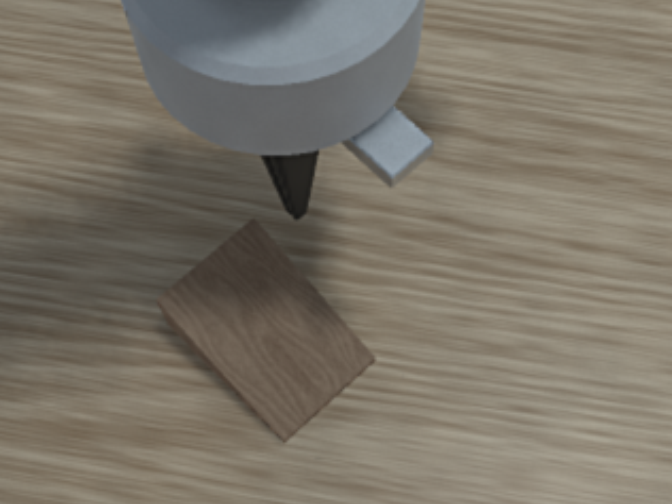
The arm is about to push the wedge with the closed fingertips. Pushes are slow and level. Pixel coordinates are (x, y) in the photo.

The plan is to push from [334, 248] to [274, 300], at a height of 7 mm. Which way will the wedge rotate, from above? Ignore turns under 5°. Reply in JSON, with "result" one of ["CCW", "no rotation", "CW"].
{"result": "no rotation"}
